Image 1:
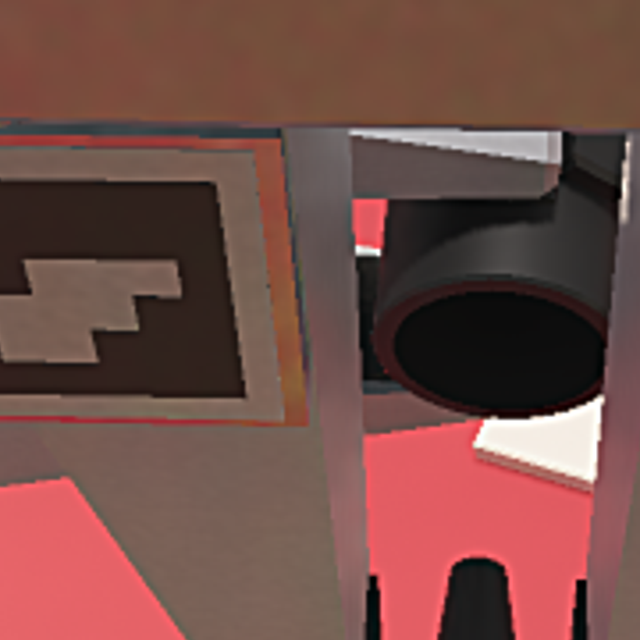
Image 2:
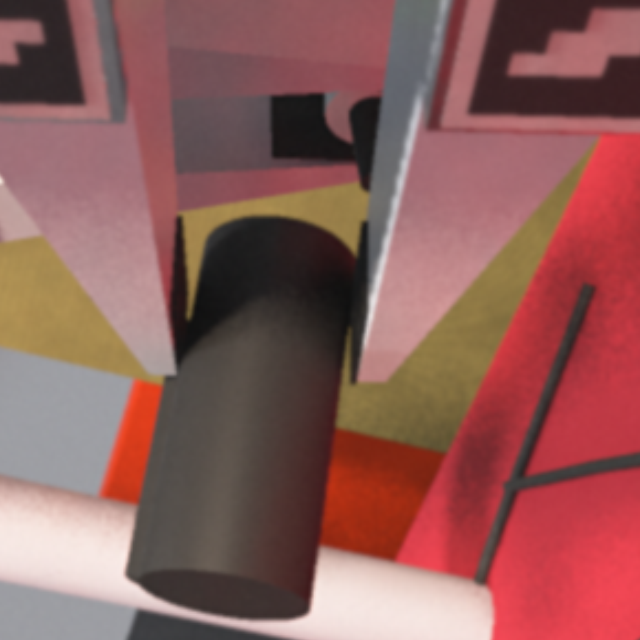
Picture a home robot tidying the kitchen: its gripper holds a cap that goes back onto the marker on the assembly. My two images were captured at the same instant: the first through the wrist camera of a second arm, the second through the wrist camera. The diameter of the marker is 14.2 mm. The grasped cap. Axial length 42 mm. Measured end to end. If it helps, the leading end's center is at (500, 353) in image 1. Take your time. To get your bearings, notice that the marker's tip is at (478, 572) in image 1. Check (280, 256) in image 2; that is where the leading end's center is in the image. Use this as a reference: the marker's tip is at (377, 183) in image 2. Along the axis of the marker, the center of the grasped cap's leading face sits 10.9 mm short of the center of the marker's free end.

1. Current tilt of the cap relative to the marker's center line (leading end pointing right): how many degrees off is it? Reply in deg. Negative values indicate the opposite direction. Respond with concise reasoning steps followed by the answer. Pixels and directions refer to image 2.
Leading end at (280, 256)
30 mm back along its center line: (241, 491)
If it were straight, that would be at (274, 490)
The difference has a component of 33.3 px left
At about 9.23 px/mm, that's 33.3 / 9.23 = 3.6 mm
Its tail end leans asin(3.6 / 30) = 7° that way, so its leading end points right
=> 7

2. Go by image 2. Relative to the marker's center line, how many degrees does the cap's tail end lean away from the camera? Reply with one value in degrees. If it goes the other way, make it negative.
2
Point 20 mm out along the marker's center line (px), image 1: (484, 356)
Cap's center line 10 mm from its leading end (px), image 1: (510, 234)
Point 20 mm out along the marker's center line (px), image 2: (379, 324)
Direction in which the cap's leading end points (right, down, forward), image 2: [0.16, -0.90, 0.42]
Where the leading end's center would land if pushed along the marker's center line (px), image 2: (282, 182)
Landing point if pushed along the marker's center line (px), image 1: (497, 481)
